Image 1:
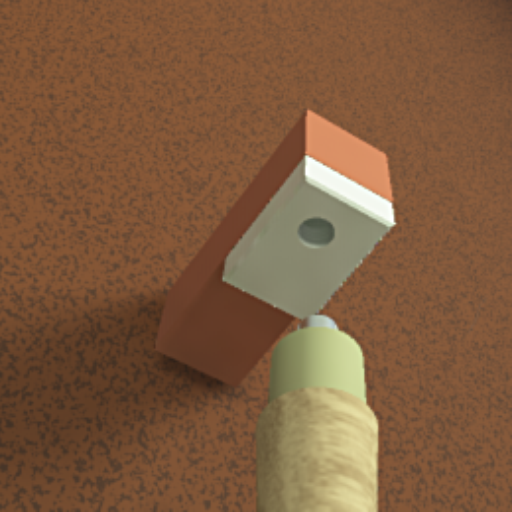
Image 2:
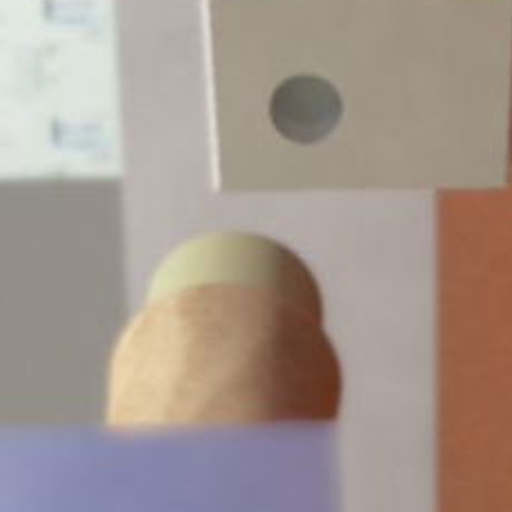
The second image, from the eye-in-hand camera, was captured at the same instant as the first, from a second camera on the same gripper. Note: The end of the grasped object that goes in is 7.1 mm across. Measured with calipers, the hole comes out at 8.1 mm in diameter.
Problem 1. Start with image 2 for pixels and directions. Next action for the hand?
Shift the grasped object 5.3 mm right and 4.1 mm closer to the camera. Then slide it straight in.
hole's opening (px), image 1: [316, 232]
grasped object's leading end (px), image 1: [317, 329]
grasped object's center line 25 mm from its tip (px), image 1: [316, 471]
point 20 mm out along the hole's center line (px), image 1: [316, 303]
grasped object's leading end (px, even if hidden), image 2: [239, 275]
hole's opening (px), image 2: [306, 109]
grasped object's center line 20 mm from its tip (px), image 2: [226, 391]
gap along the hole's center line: 32.8 mm
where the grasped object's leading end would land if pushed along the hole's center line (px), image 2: [255, 140]
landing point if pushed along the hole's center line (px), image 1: [317, 207]
